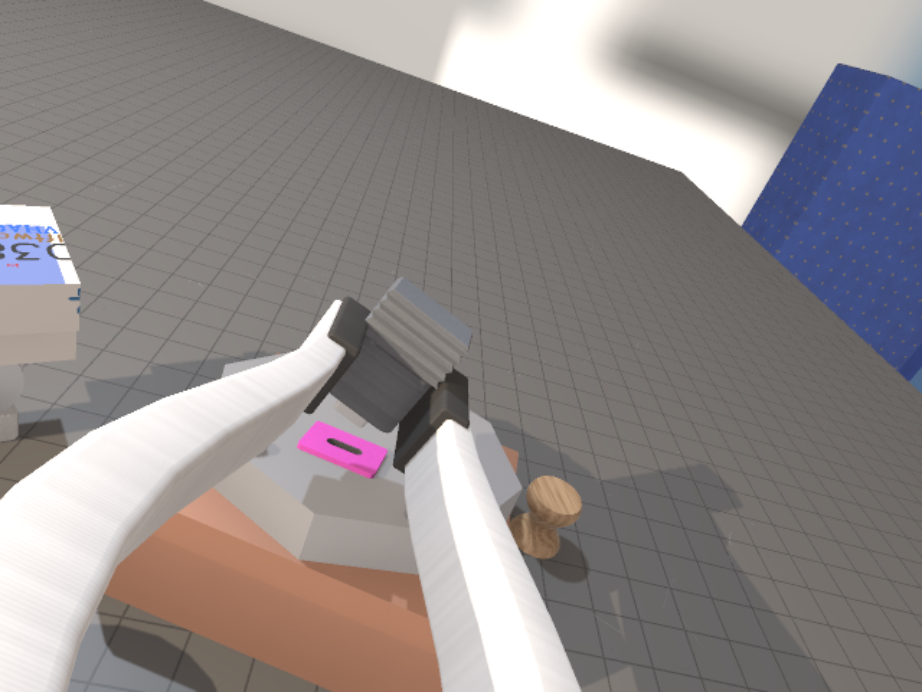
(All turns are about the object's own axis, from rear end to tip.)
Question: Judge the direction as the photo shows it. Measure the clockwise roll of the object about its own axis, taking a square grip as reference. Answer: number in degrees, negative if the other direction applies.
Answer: 8
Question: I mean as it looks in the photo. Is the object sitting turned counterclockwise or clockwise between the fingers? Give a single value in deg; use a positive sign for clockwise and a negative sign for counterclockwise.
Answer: 8
